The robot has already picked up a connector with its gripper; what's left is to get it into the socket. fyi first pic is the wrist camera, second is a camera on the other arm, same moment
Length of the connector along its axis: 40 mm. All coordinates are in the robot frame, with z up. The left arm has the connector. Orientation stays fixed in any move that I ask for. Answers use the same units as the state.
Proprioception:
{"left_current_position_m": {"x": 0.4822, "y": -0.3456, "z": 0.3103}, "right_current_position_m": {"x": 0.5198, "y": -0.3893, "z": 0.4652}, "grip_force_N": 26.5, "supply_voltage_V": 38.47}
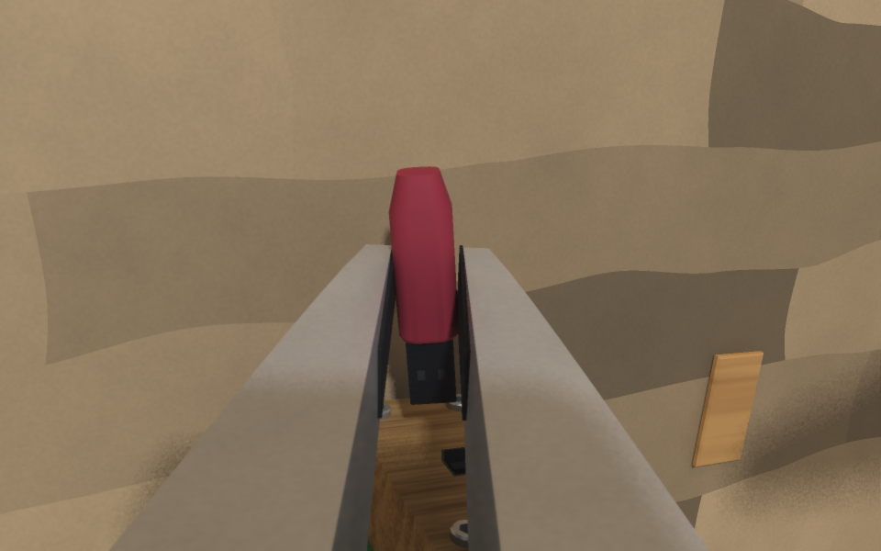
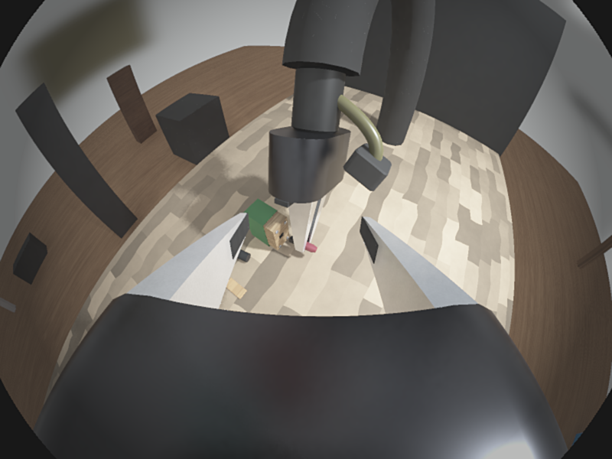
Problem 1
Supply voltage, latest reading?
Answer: 38.47 V
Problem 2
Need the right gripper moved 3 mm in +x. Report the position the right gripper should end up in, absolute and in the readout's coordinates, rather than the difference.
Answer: {"x": 0.5228, "y": -0.3893, "z": 0.4652}
